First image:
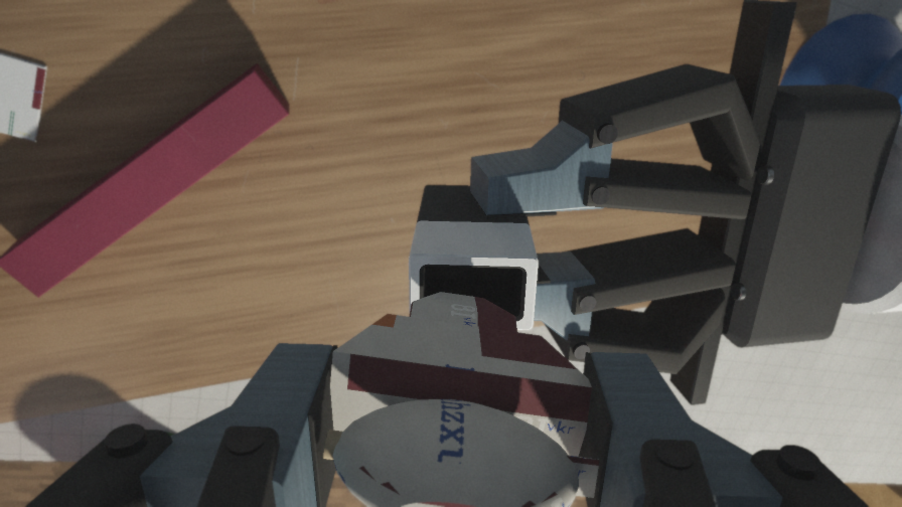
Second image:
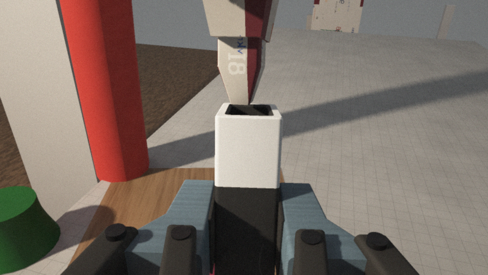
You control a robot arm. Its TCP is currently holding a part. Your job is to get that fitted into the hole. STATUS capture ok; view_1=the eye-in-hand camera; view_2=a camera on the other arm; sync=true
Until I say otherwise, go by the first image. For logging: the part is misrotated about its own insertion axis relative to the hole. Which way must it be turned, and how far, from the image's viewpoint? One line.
counterclockwise 8 degrees
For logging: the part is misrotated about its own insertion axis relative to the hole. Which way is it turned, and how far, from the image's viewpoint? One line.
clockwise 8 degrees
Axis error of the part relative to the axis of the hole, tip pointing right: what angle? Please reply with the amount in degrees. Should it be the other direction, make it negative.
0
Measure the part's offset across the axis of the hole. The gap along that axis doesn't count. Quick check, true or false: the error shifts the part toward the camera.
False
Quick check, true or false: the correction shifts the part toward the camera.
True
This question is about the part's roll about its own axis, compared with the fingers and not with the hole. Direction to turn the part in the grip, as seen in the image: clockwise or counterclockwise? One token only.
counterclockwise
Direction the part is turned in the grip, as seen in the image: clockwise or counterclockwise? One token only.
clockwise
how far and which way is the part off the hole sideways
3 mm left
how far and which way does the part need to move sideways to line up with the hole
3 mm right
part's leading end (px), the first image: x=460, y=305
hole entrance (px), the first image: x=472, y=293
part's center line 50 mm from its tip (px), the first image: x=456, y=478
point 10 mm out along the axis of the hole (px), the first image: x=472, y=316
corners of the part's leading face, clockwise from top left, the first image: x=439, y=291, x=485, y=298, x=480, y=319, x=435, y=313
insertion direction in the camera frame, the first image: [0.03, -0.41, 0.91]
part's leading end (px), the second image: x=242, y=102
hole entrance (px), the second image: x=249, y=109
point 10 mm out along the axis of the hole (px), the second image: x=250, y=75
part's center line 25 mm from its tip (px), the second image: x=244, y=16
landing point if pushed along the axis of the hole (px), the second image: x=242, y=107
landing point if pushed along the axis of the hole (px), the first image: x=460, y=302
